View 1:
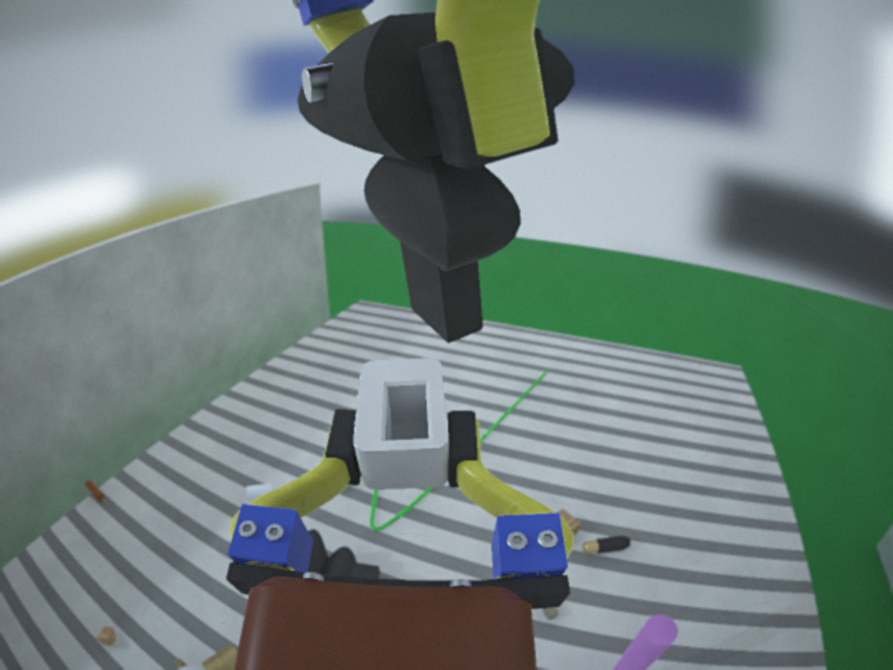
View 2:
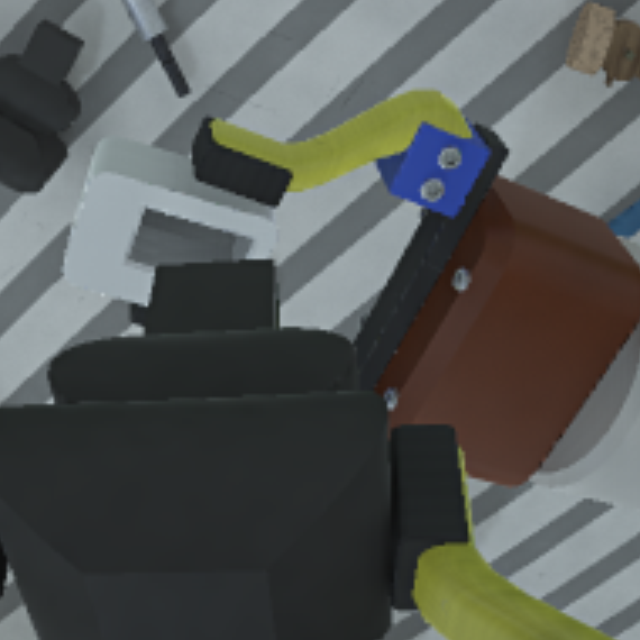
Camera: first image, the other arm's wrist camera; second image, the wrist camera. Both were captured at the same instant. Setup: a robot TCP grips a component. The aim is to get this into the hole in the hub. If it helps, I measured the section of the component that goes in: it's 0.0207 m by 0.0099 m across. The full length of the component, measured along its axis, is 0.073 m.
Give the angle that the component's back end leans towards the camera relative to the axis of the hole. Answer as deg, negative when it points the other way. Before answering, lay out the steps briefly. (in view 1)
Tip at (445, 320)
50 mm back along its center line: (420, 123)
If it were straight, that would be at (444, 122)
The difference has a component of 1.8 px farther from the camera
At about 0.68 px/mm, that's 1.8 / 0.68 = 2.6 mm
Its back end leans asin(2.6 / 50) = 3° that way, so its tip points closer to the camera
=> -3
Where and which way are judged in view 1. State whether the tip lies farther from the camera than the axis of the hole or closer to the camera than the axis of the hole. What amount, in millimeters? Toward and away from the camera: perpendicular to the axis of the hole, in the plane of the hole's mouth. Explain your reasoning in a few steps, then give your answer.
View 1: tip at (445, 320), hole at (406, 408)
View 2: tip at (218, 284), hole at (190, 251)
Let g be the gap along the axis, d the offset away from view 1's camera, and s the offset to the right in view 1
s ≈ 12.2 mm
In view 1 it looks 21.7 mm out along the axis: 0.7 g + 0.71 d - 0.04 s = 21.7
In view 2 it looks 5.0 mm across the axis (right is positive): -0.95 d + 0.31 s = 5.0
Solving: g = 33.0 mm, d = -1.3 mm
=> 1.3 mm closer
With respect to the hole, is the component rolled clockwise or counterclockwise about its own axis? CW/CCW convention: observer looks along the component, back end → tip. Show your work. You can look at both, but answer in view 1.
Across its tip, its midline runs from (429, 326) to (461, 314)
Matched to the hole, that would run from (427, 322) to (463, 317)
So it's rolled about 25° counterclockwise
=> Counterclockwise
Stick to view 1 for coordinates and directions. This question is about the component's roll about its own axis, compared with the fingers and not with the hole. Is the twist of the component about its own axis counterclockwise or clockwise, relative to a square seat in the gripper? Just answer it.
Counterclockwise
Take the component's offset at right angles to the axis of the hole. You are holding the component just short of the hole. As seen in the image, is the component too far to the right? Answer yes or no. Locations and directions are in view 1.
Yes
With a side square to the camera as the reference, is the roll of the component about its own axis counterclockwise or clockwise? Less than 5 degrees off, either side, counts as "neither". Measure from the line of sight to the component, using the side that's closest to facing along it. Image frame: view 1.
Counterclockwise
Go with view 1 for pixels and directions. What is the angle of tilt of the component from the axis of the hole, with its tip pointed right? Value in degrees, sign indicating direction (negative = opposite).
6
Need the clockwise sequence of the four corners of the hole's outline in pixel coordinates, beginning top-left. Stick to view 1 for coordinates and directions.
(386, 383), (425, 382), (428, 436), (384, 438)
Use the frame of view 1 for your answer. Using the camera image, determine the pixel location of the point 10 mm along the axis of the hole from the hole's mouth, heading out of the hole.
(404, 384)
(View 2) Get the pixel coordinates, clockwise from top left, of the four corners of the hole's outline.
(145, 209), (254, 241), (234, 292), (127, 262)
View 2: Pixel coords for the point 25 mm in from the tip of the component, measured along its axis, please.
(208, 374)
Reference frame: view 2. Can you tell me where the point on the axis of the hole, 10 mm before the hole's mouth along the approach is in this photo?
(190, 275)
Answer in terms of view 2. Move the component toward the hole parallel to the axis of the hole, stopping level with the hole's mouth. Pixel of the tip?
(215, 203)
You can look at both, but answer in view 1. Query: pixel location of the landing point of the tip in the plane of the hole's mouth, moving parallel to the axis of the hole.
(446, 409)
